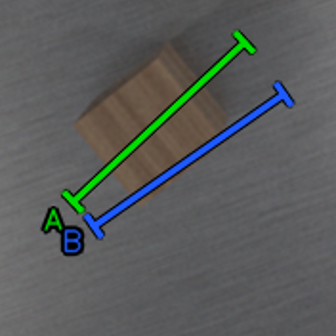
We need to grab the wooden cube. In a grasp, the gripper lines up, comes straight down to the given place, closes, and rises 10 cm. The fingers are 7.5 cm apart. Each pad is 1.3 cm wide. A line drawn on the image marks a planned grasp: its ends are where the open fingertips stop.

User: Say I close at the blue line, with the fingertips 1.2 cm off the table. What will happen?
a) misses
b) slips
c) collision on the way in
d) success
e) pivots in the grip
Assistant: d
